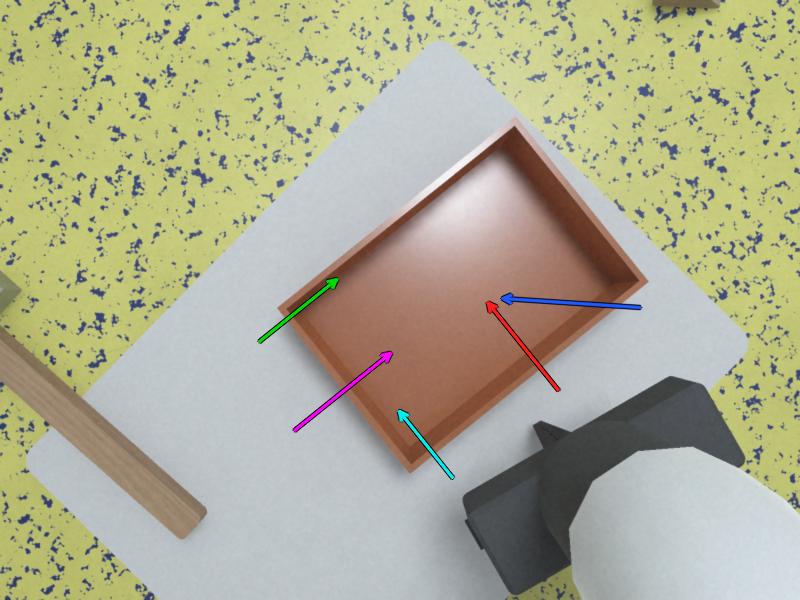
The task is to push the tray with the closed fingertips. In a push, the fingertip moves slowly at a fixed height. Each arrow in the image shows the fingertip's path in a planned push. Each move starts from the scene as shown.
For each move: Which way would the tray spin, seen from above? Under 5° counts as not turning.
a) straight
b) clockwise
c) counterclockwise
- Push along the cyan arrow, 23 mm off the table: b
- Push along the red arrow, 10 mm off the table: c
